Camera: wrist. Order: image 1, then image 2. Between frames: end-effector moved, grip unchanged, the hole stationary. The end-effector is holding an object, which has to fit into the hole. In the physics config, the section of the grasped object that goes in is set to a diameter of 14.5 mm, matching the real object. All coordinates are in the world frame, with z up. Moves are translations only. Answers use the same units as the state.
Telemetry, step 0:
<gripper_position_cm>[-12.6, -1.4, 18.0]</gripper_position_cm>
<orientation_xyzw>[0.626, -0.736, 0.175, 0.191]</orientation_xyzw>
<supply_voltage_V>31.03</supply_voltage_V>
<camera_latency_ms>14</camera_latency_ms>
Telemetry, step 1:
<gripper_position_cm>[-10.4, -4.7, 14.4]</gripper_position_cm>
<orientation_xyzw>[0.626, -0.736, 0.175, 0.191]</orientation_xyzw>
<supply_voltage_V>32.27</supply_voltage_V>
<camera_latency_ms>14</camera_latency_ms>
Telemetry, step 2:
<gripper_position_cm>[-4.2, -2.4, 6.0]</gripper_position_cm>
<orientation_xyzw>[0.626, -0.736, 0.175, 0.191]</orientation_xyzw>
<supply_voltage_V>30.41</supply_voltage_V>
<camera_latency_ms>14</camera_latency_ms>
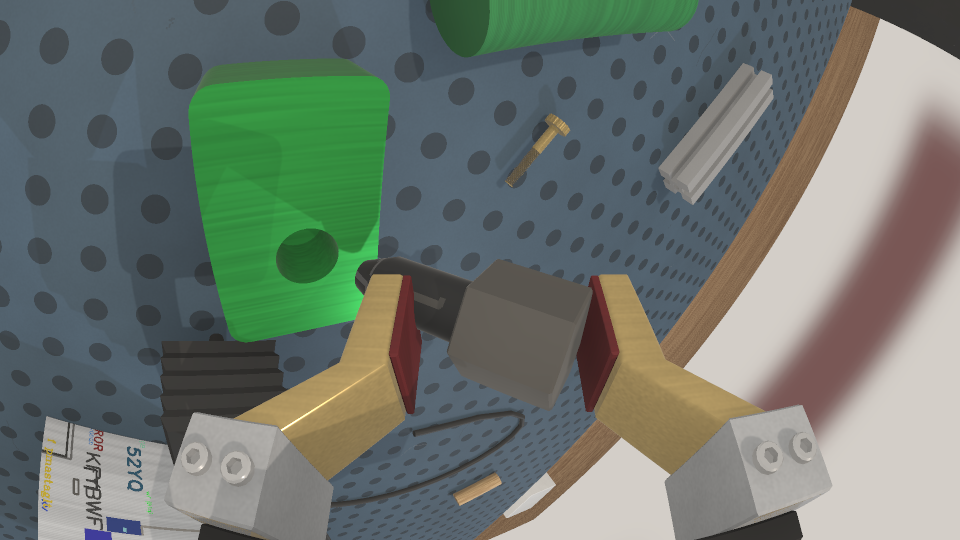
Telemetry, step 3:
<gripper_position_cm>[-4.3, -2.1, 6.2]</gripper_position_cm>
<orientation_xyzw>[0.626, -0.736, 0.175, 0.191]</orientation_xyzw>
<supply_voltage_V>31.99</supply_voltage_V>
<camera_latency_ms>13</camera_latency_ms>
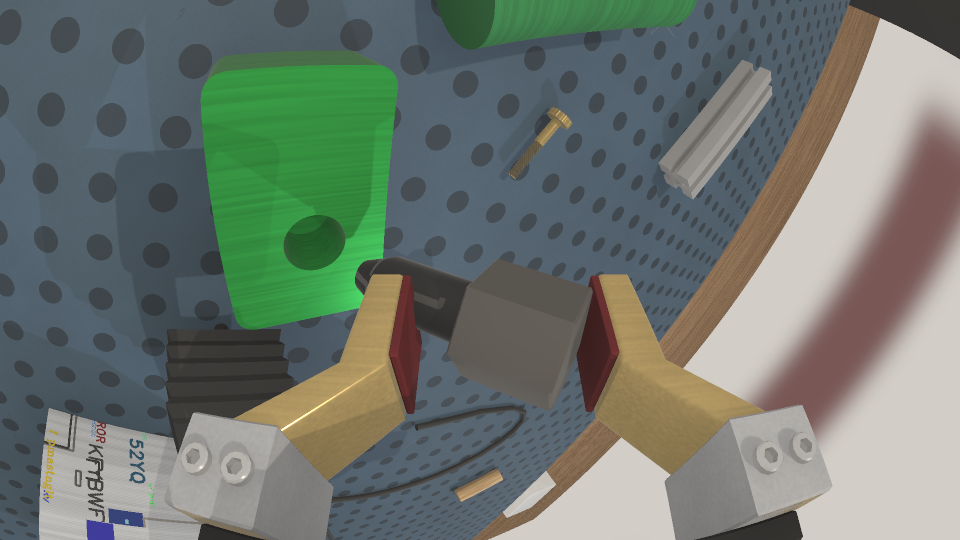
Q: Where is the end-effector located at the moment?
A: [-4.3, -2.1, 6.2]
